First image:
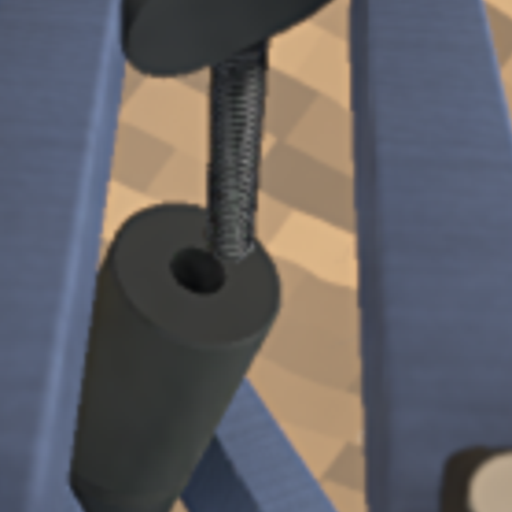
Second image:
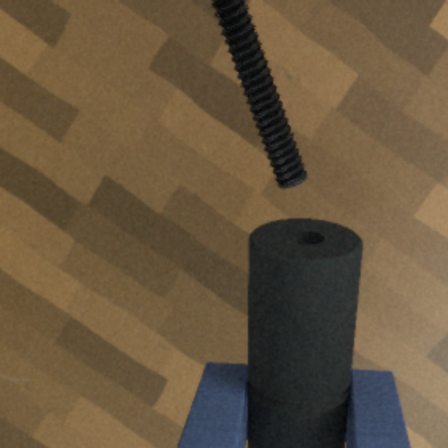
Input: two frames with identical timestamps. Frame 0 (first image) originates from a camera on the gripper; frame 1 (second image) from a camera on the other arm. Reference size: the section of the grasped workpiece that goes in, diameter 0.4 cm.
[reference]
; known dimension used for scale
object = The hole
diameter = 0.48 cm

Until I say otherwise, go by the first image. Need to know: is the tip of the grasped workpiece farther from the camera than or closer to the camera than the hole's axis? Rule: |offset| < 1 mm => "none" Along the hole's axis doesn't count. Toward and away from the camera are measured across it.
Closer

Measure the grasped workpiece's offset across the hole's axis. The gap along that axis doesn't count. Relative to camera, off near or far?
Near

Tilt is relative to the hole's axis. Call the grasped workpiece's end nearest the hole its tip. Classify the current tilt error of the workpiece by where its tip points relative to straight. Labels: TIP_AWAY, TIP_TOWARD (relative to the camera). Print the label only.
TIP_AWAY

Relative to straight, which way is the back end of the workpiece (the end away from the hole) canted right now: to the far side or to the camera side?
Camera side

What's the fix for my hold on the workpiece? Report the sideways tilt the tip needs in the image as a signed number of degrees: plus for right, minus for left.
-11°

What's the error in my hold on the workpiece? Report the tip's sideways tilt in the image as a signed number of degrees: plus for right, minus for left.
11°
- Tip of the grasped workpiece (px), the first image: (229, 240)
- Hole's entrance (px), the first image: (198, 270)
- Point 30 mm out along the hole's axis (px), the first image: (325, 10)
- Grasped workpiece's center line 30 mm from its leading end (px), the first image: (241, 19)
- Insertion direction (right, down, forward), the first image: [-0.33, 0.74, 0.58]
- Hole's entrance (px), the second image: (306, 237)
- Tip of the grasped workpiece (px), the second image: (293, 181)
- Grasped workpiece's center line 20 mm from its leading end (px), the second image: (231, 9)
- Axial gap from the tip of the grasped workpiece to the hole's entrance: 8 mm
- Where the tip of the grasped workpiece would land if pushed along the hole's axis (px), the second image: (290, 245)
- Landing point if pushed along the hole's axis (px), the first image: (197, 305)
